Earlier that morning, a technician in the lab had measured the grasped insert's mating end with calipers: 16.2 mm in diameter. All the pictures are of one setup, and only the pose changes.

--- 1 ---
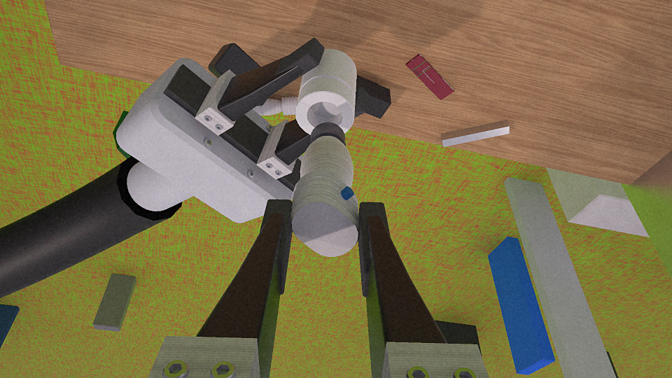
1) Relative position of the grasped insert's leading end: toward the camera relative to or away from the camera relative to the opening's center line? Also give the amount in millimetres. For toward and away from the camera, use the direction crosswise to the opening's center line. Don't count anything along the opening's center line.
away, 2 mm
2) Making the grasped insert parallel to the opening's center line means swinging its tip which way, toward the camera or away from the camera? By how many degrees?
toward, 18°

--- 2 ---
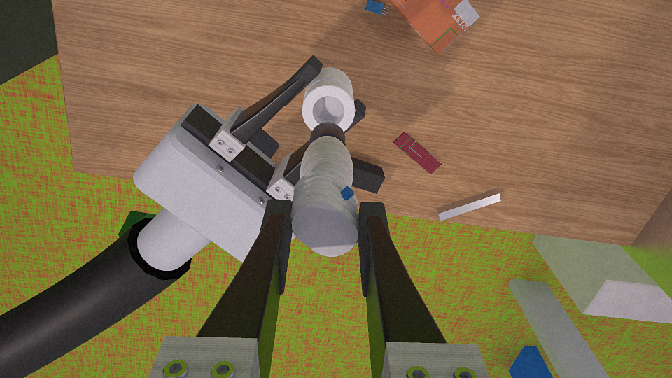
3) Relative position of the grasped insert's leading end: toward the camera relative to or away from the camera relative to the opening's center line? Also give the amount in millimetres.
0 mm
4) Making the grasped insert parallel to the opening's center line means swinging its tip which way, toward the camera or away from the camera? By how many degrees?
0°

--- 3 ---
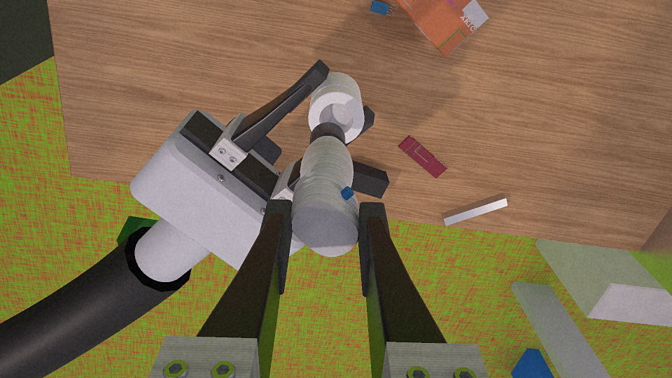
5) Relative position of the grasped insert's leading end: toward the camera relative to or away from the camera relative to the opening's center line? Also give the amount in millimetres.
away, 1 mm
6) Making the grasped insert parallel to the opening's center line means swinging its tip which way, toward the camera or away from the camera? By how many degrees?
0°

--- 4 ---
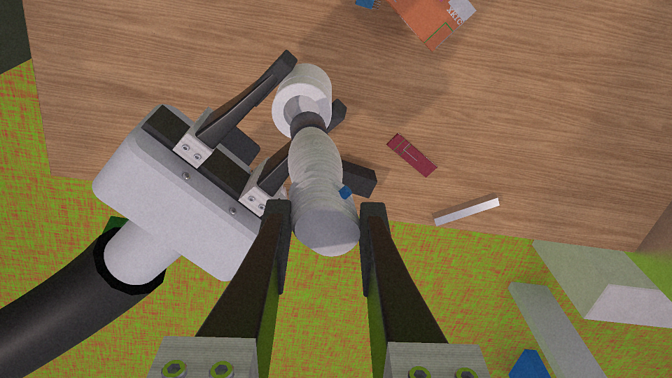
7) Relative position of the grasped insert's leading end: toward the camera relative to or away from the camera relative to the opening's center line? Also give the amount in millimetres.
away, 2 mm
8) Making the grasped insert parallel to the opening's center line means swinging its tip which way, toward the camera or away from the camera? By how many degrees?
away, 4°

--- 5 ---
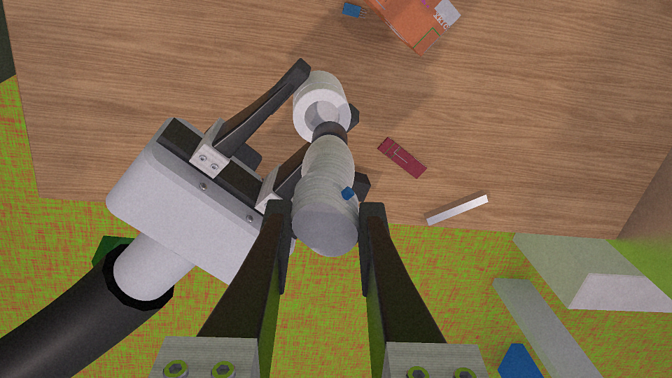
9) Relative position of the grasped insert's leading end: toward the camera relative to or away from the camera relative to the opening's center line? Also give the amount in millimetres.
away, 4 mm
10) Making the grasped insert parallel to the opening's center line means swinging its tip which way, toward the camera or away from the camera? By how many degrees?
away, 1°

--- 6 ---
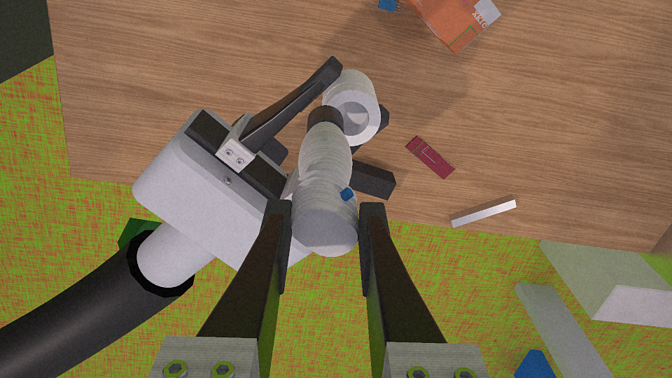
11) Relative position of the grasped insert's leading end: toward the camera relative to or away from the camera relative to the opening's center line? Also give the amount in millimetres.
toward, 4 mm
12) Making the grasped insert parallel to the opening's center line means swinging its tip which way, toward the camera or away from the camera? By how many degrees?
away, 8°
